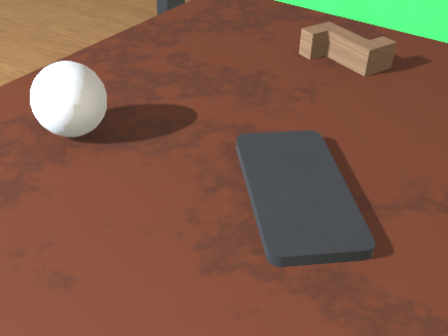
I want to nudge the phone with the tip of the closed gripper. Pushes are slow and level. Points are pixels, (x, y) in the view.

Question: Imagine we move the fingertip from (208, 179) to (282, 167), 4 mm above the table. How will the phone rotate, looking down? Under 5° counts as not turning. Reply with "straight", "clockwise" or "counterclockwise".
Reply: clockwise
